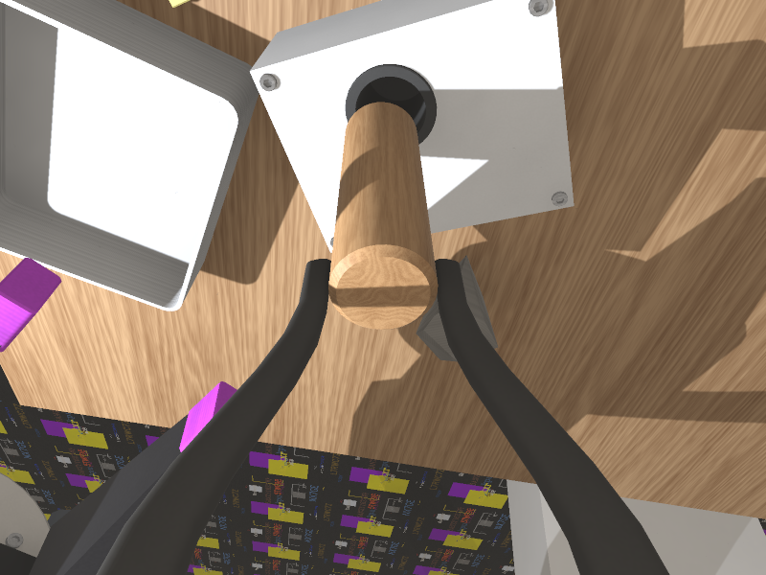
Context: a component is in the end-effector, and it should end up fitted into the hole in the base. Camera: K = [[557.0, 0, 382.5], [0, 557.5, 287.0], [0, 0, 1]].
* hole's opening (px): (390, 111)
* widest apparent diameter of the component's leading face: 61 px
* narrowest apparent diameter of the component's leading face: 58 px
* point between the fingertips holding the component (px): (383, 265)
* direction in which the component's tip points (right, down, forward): [-0.01, -0.63, 0.78]
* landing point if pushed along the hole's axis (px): (383, 123)
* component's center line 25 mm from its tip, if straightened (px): (374, 168)
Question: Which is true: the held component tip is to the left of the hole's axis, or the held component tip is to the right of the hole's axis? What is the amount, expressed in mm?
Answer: left, 1.9 mm
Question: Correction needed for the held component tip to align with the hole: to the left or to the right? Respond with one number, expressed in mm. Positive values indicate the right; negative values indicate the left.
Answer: 1.9
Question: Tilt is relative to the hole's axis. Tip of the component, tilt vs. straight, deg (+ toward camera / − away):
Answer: -3.5°
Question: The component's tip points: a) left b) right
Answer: a
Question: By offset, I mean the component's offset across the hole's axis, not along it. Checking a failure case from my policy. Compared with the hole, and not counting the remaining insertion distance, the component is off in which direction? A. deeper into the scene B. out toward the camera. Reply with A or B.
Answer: A
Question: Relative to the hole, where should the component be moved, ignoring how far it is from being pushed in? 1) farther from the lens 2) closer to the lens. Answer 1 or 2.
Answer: 2
